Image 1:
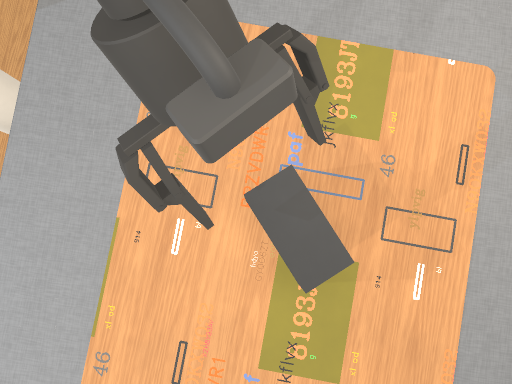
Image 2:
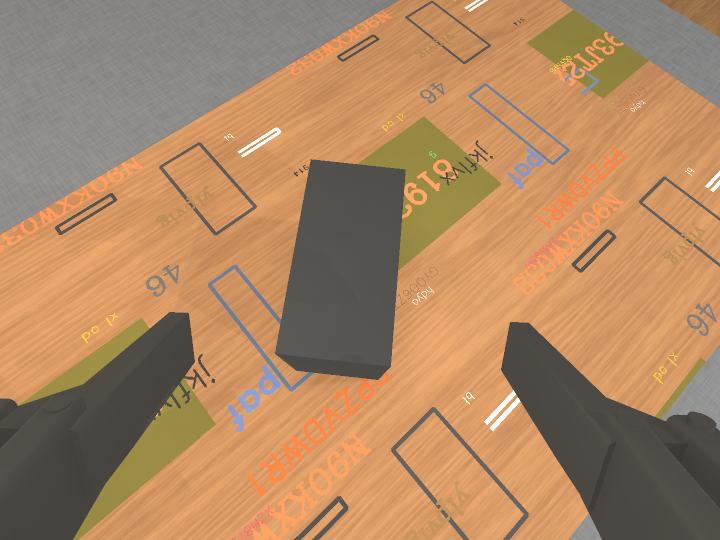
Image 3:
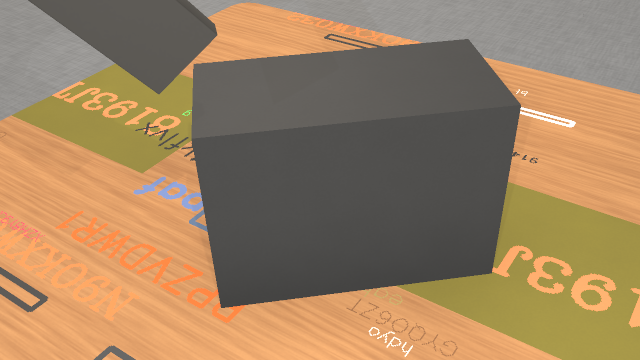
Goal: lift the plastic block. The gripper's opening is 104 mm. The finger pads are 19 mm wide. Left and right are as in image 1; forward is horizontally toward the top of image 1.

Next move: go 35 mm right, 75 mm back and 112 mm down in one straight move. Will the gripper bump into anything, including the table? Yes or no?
Yes
